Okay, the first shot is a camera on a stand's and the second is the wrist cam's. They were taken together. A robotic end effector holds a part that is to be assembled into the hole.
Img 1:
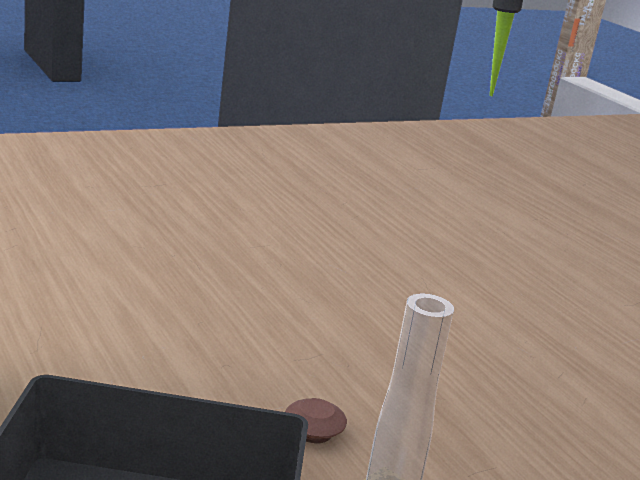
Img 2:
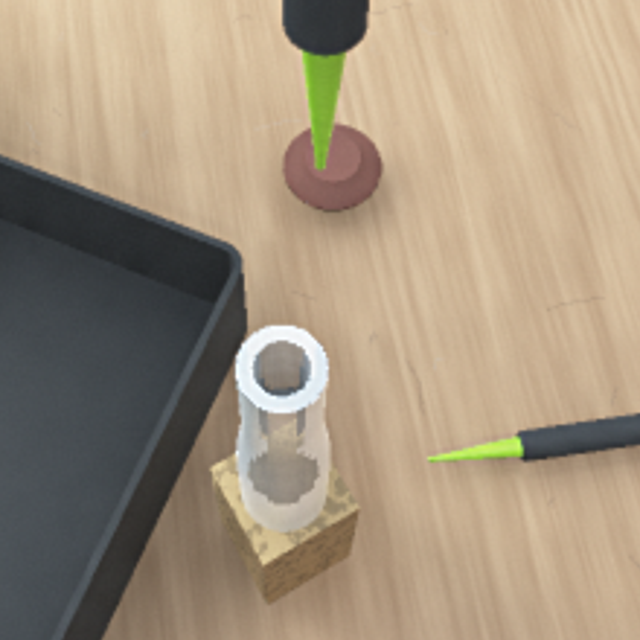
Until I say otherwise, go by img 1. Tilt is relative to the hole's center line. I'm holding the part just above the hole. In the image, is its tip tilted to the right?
Yes
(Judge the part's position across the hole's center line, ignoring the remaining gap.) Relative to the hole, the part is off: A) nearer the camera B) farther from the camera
B
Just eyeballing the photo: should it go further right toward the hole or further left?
It should go further left.
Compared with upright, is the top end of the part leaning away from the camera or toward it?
away
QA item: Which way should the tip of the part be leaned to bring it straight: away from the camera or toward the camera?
The tip should be leaned 3° away from the camera.
